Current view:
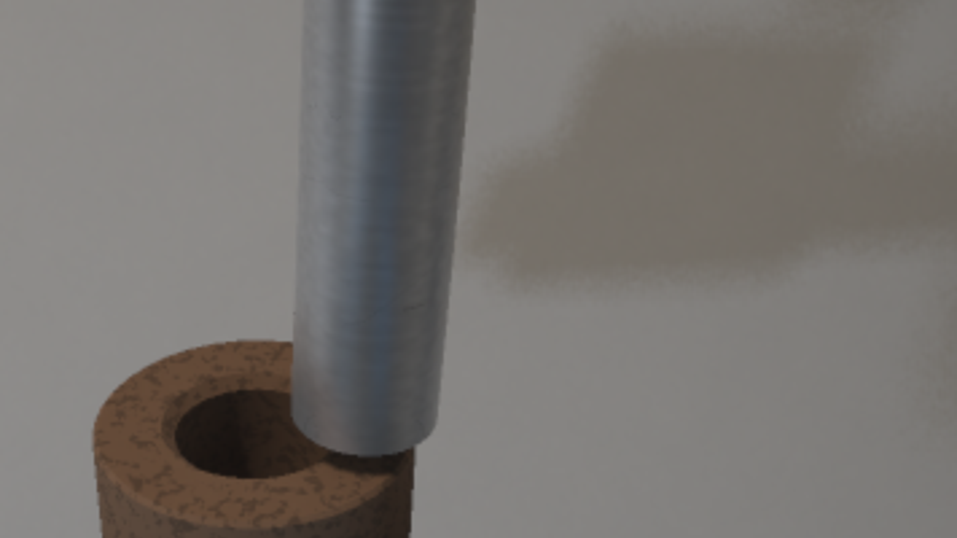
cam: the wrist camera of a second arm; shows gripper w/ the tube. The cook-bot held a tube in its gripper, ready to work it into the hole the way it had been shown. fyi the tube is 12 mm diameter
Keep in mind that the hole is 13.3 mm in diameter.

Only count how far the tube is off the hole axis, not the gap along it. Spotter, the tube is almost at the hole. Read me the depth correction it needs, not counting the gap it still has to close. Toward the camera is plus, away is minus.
-1.5 mm

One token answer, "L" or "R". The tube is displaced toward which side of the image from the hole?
R

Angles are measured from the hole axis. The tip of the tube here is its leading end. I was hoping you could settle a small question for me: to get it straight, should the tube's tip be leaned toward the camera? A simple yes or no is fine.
Yes

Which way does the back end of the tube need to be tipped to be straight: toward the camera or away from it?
The back end needs to be tipped away from the camera.
